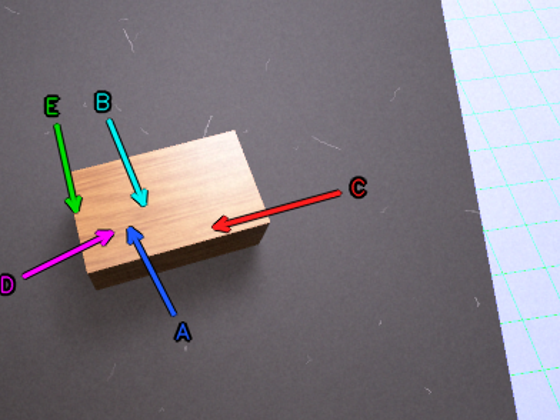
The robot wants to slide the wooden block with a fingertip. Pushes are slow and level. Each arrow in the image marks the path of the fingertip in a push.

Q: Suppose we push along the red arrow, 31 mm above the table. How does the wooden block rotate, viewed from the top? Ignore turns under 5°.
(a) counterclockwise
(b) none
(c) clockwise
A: c
